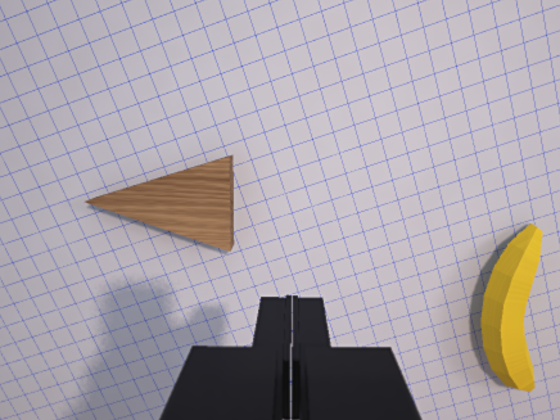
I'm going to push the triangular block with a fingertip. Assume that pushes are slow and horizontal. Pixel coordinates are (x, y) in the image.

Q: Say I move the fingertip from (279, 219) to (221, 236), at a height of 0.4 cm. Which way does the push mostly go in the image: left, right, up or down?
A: left

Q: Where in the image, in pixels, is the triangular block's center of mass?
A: (184, 201)

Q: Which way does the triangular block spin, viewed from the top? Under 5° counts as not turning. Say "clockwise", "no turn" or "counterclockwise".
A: clockwise
